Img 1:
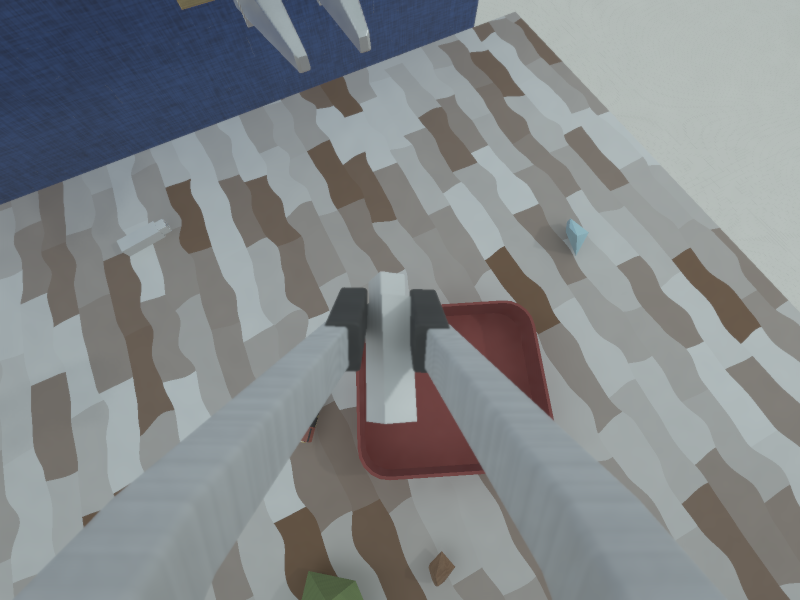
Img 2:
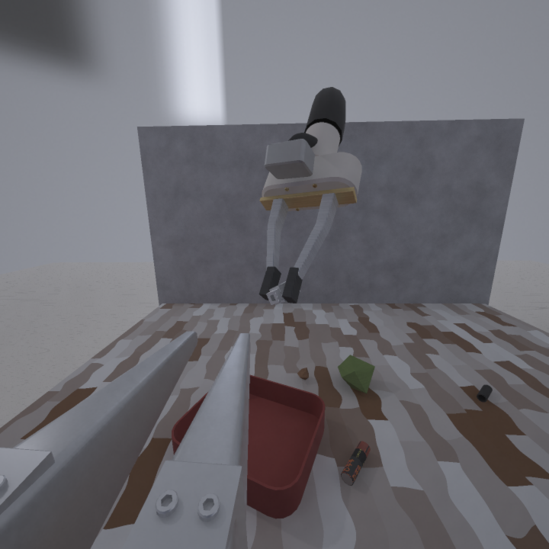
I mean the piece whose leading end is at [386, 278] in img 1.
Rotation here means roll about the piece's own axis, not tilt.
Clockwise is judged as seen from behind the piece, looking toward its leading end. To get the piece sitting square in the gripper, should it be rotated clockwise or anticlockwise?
anticlockwise
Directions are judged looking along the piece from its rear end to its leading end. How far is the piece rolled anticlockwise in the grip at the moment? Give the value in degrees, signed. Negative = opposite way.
-23.5
